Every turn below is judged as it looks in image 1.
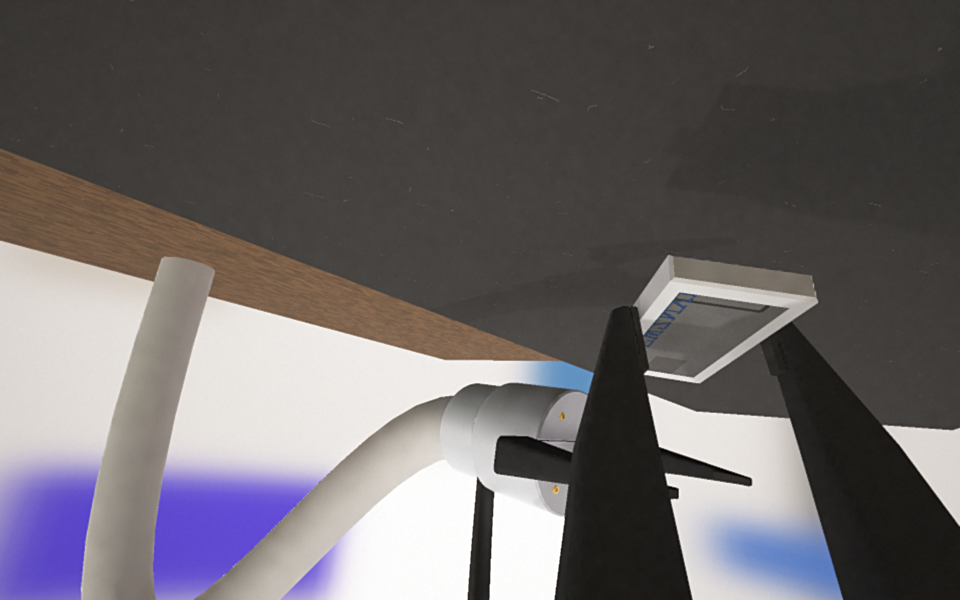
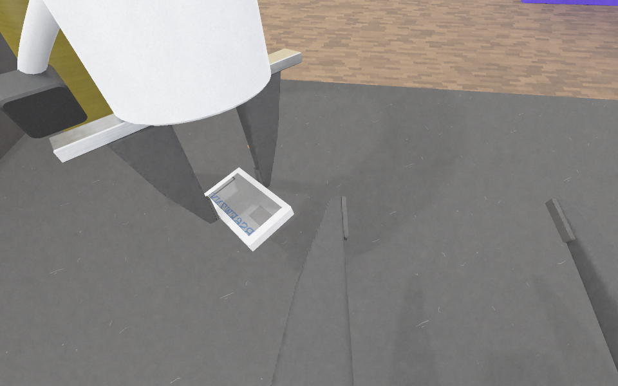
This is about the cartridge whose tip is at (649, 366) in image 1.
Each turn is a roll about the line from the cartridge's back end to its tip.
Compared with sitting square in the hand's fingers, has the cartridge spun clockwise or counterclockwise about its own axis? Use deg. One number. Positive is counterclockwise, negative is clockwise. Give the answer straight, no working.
-9
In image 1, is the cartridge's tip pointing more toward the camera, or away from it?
away
